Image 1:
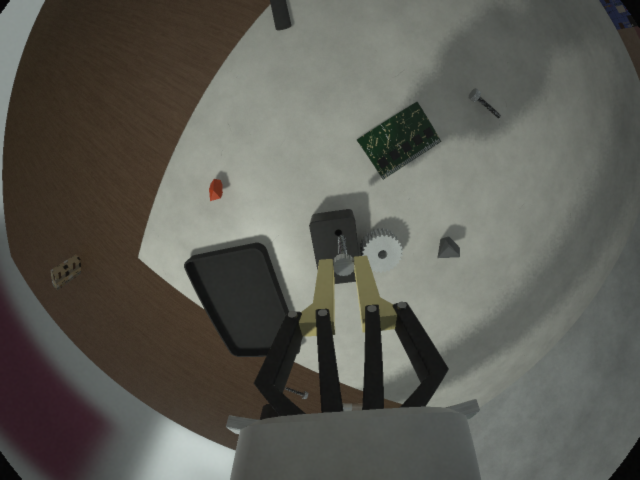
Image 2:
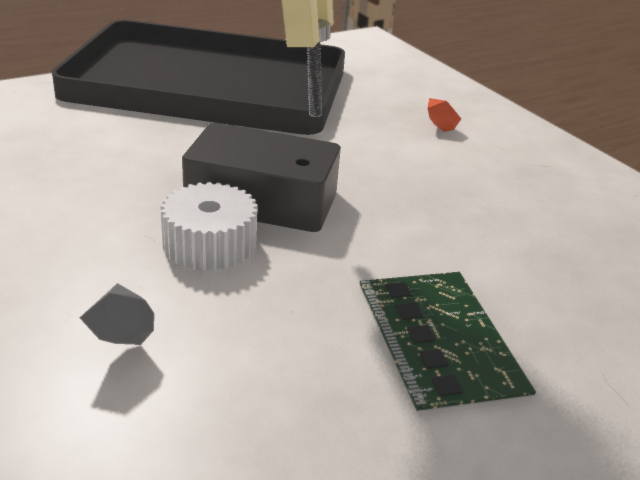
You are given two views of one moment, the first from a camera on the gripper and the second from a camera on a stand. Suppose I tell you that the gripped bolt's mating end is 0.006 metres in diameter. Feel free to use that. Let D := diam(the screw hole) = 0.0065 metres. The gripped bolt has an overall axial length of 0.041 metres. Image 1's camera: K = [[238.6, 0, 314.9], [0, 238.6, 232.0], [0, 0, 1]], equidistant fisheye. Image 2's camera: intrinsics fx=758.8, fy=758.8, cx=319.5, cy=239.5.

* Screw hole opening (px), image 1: (338, 232)
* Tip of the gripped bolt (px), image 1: (341, 238)
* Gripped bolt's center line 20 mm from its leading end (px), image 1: (342, 251)
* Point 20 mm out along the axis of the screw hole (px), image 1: (339, 241)
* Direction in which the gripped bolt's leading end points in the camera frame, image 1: [0.06, -0.44, 0.90]
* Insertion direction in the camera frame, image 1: [0.07, -0.35, 0.93]
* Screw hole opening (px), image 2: (302, 162)
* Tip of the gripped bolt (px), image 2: (315, 114)
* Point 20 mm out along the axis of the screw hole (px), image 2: (305, 123)
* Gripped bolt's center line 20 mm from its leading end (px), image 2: (314, 71)
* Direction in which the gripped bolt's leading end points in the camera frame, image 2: [0.02, 0.84, 0.54]
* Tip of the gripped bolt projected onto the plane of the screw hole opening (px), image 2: (311, 166)
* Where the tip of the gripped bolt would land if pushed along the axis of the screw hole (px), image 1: (340, 227)
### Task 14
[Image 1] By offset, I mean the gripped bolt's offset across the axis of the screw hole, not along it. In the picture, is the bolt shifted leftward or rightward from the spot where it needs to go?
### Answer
It's shifted rightward.
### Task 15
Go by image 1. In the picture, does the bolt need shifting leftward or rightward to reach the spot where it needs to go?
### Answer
It needs shifting leftward.
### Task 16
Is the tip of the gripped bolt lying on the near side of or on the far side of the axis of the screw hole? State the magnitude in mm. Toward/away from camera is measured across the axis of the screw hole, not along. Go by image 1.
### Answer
5.1 mm to the near side
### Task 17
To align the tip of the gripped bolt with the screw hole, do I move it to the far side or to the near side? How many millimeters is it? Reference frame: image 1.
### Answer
5.1 mm to the far side
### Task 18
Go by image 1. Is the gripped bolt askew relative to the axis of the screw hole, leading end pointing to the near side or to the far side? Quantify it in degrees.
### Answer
6° to the near side
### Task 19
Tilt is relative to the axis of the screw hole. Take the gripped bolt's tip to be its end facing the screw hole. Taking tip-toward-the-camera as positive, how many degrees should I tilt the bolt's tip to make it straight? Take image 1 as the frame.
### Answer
-6 degrees
